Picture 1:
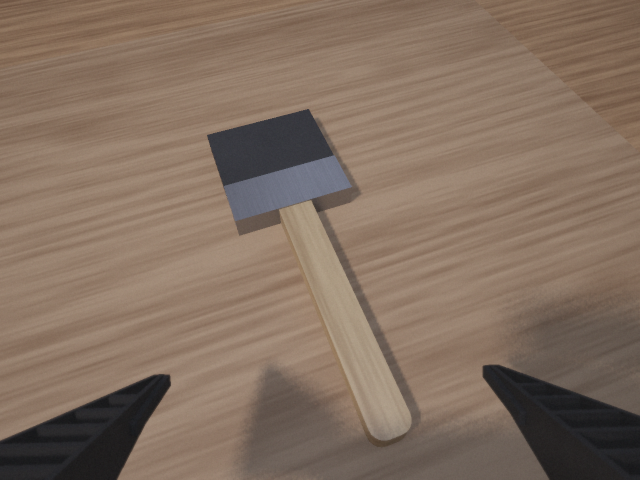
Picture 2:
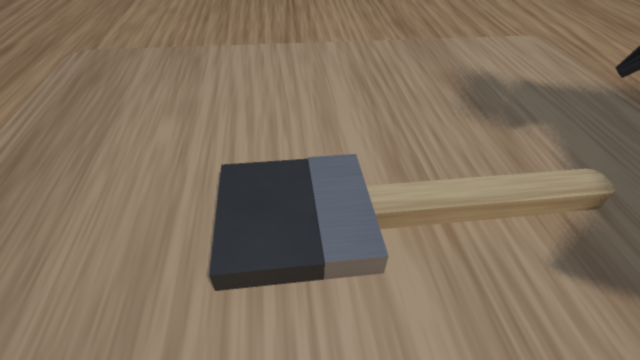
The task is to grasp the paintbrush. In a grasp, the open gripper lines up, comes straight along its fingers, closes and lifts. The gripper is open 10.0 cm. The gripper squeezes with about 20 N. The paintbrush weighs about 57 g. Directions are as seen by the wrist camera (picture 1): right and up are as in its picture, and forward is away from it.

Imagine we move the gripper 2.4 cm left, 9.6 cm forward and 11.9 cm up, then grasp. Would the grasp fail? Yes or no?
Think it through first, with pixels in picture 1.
Open fingertips: (183, 98) and (373, 92)
Their height above the table: 4.7 cm
Way in: clear.
Between the pads: nothing. They close 4.6 cm to the side of it.
Answer: Yes

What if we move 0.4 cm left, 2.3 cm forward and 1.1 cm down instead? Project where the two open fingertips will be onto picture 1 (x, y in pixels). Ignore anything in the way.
(181, 391) and (450, 383)

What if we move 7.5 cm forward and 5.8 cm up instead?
(220, 213) and (428, 207)

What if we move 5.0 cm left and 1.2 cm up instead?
(14, 343) and (325, 334)
